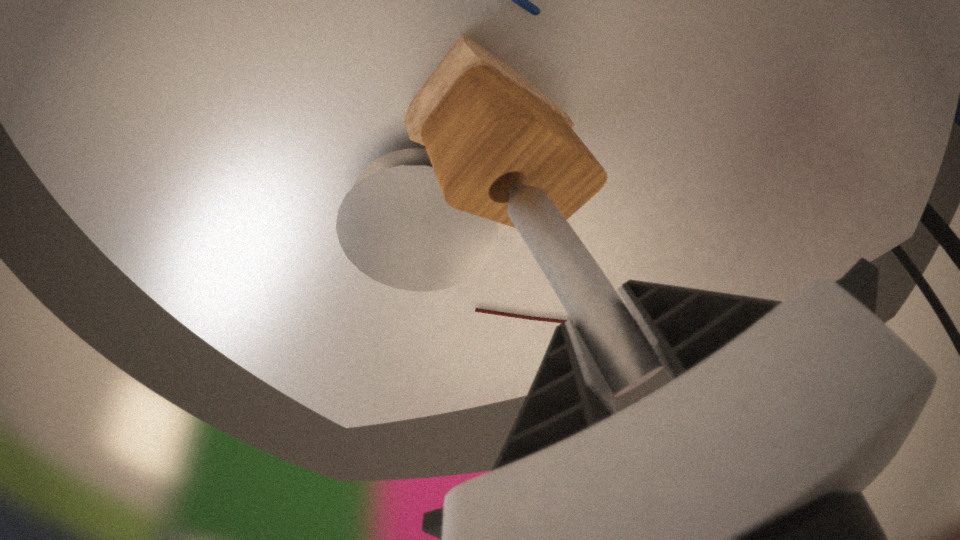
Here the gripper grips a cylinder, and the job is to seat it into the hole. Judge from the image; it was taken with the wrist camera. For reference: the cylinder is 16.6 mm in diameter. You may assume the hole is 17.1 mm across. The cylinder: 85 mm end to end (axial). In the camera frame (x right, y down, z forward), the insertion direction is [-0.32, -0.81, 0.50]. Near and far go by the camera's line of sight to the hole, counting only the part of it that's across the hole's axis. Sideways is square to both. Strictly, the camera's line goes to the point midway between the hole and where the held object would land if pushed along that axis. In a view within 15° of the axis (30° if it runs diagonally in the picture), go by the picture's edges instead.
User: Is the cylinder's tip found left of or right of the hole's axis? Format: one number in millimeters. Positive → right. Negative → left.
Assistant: 2
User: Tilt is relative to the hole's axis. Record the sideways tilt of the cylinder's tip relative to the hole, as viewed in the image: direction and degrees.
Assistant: Left, 4°
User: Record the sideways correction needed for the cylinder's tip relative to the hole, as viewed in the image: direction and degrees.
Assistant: Right, 4°
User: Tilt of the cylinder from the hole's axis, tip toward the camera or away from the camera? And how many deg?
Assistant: 3 degrees away
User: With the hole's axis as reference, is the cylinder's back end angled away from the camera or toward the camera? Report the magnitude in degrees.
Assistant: 3 degrees toward
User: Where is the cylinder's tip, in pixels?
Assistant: (515, 188)
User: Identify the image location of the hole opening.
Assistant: (509, 187)
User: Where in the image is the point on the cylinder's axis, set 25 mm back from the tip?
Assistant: (546, 232)
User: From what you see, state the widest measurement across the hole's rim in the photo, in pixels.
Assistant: 43
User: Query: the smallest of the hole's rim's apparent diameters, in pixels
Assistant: 27
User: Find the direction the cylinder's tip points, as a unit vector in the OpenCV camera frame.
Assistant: [-0.36, -0.75, 0.55]
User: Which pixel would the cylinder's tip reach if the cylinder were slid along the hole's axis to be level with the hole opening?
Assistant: (514, 186)
